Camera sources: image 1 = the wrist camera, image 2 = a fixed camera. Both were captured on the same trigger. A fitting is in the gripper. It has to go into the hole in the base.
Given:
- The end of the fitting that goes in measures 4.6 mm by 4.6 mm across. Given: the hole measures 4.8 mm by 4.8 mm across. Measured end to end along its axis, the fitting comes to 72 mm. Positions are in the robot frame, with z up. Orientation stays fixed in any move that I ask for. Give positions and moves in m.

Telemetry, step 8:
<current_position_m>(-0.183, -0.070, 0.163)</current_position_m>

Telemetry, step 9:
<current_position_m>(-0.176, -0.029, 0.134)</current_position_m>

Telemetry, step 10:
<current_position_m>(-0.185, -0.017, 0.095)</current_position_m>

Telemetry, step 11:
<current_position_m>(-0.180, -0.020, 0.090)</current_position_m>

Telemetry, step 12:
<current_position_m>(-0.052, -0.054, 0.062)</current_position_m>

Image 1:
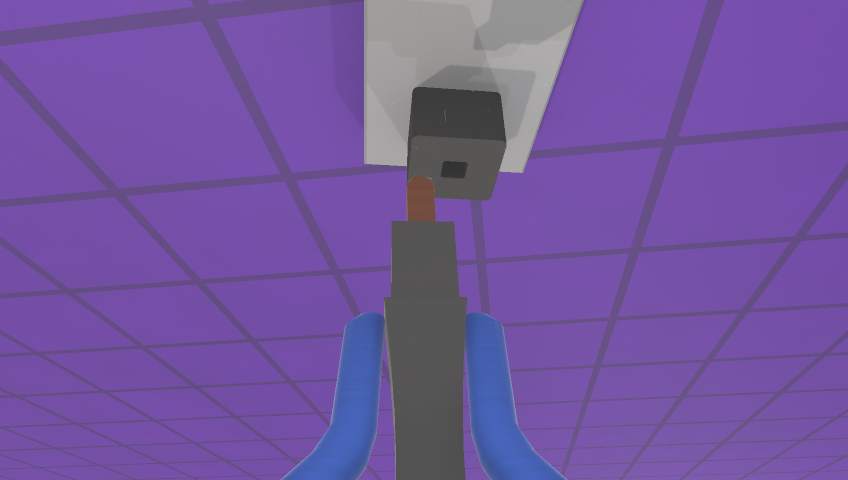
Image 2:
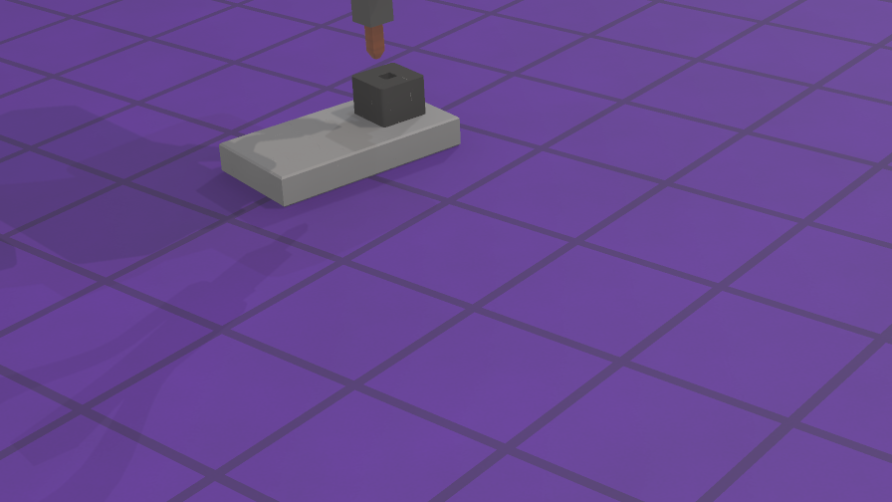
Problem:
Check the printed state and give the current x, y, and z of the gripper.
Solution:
(-0.052, -0.054, 0.062)
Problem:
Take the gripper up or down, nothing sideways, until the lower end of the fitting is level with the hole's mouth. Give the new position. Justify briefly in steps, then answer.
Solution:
Now at (-0.052, -0.054, 0.062)
Move by (0.000, 0.000, -0.011)
x: -0.052 + 0.000 = -0.052
y: -0.054 + 0.000 = -0.054
z: 0.062 - 0.011 = 0.051
Final answer: (-0.052, -0.054, 0.051)
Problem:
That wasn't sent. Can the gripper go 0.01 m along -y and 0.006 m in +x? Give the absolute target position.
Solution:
(-0.046, -0.064, 0.062)
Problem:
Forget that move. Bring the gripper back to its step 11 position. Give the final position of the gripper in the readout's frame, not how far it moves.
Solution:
(-0.180, -0.020, 0.090)
